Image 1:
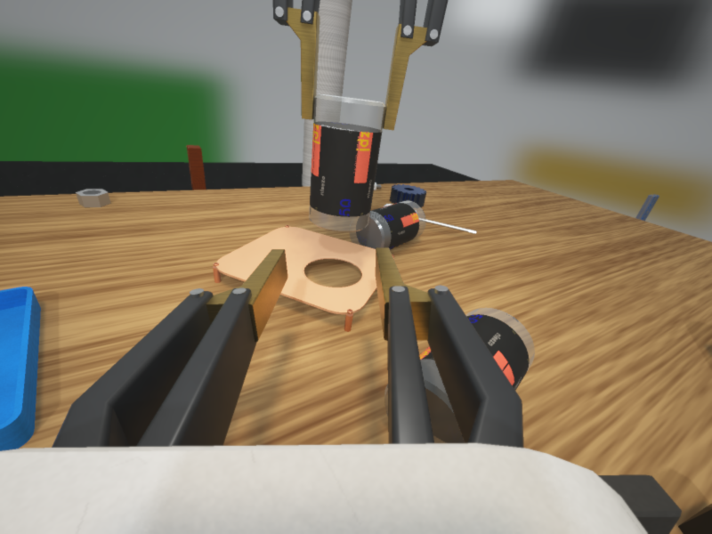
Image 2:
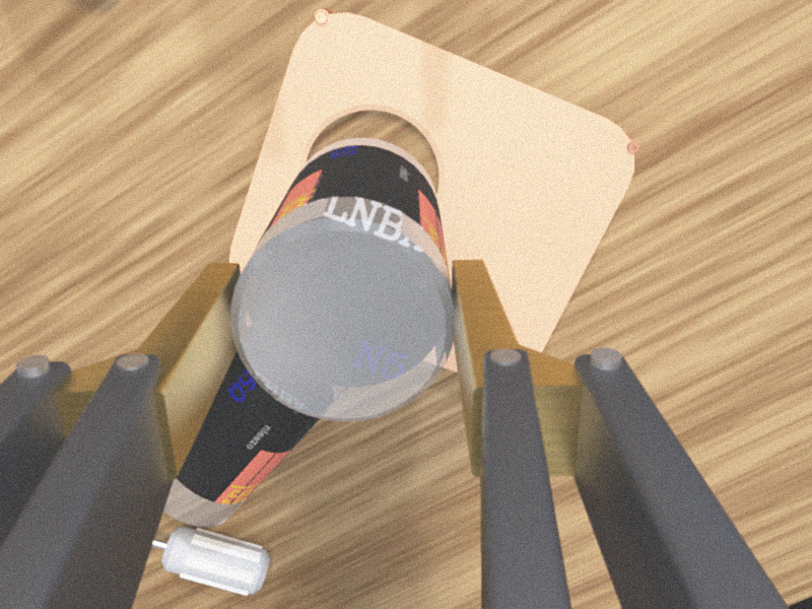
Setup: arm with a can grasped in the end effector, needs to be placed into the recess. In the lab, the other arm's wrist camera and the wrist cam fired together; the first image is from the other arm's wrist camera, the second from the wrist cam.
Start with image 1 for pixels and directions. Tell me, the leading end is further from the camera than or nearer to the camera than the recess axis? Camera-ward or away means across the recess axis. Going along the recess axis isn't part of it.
nearer
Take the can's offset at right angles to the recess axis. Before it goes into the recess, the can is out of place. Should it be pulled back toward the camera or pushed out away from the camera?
Pushed out
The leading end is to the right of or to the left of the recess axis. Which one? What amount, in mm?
right, 1 mm
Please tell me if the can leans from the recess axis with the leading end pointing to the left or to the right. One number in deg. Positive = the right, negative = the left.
0
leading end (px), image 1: (338, 221)
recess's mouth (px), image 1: (333, 270)
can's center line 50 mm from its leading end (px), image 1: (345, 154)
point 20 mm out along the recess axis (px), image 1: (335, 249)
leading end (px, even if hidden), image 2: (363, 211)
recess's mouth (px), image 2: (371, 179)
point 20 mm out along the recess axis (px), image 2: (369, 193)
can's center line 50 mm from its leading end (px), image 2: (353, 269)
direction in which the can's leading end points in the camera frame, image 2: [0.00, -0.40, 0.92]
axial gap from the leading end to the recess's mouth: 44 mm
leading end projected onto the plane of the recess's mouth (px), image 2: (370, 177)
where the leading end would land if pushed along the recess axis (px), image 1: (334, 271)
